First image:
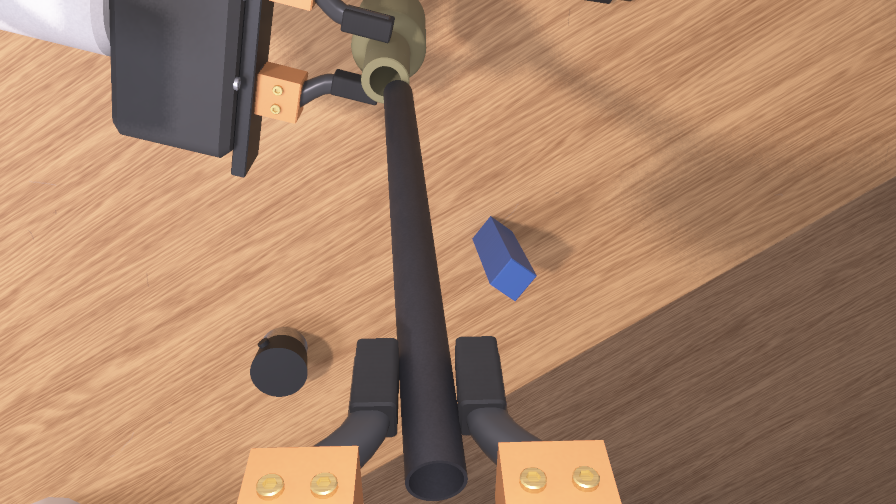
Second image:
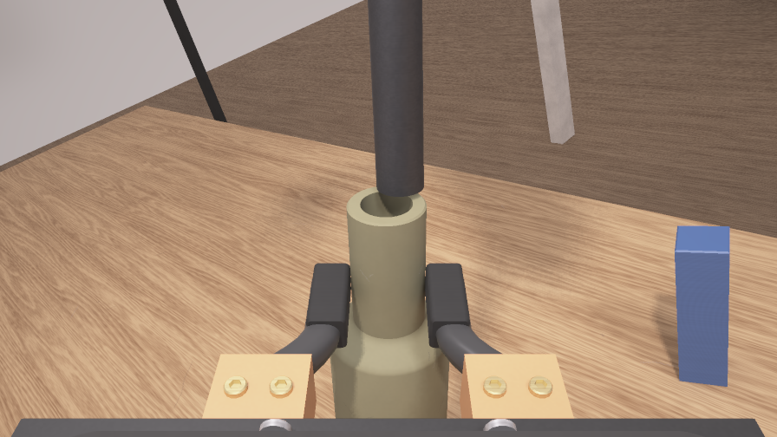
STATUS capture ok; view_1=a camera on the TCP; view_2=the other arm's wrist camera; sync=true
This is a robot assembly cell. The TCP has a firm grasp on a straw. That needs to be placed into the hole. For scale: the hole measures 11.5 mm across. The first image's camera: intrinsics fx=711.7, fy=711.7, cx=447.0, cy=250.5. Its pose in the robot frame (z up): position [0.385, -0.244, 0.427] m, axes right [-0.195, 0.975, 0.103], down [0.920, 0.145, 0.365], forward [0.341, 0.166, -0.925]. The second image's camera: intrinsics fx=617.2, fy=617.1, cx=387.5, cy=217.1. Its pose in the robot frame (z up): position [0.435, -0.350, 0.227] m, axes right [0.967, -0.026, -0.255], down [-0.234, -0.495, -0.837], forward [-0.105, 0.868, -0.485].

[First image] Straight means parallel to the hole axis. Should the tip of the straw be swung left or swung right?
It should be swung right.
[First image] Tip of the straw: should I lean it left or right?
Right.
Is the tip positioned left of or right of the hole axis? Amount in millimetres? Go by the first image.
Right, 4.9 mm
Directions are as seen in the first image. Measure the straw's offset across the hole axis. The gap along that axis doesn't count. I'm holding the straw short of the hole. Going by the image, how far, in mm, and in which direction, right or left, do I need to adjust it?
4.9 mm, left
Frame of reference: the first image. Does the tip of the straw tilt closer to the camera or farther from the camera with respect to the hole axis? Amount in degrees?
Farther, 1°
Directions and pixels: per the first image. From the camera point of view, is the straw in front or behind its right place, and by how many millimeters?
Behind, 3.7 mm
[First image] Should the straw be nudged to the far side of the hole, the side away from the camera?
No
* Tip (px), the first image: [398, 93]
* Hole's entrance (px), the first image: [385, 81]
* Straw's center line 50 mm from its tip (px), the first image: [404, 156]
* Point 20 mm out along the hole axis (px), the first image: [383, 103]
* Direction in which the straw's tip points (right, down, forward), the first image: [-0.09, -0.57, 0.82]
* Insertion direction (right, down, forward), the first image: [-0.03, -0.57, 0.82]
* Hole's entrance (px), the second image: [386, 203]
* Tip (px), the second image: [400, 186]
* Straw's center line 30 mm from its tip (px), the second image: [396, 51]
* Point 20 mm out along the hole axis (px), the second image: [384, 117]
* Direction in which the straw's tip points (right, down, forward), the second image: [0.04, 0.89, 0.46]
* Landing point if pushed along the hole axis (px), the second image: [400, 191]
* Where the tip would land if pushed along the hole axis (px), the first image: [398, 92]
